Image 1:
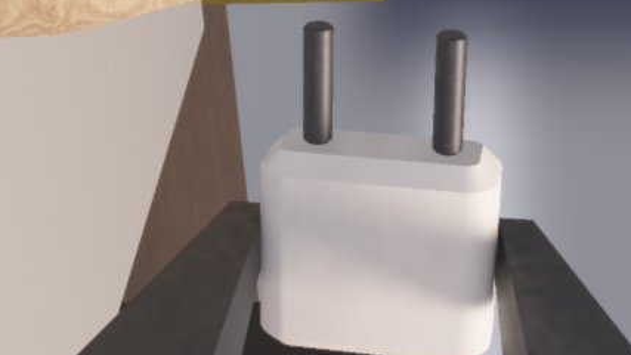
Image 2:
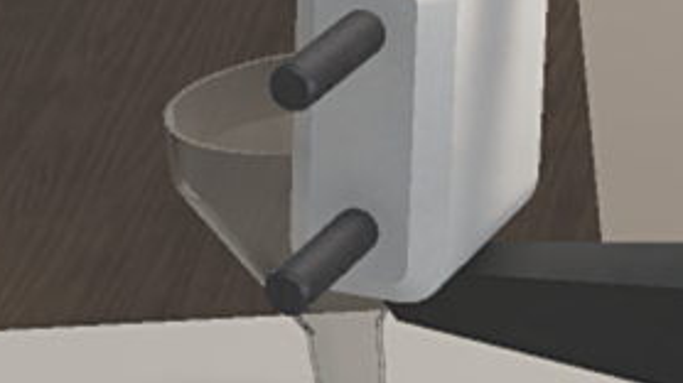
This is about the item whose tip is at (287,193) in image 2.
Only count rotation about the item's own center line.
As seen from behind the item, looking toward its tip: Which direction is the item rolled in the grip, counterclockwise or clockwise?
Counterclockwise
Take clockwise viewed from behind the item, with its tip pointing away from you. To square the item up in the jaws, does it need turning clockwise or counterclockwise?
Clockwise
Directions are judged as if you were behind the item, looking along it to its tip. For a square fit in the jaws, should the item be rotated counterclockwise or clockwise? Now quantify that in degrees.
Clockwise, 7.7 degrees
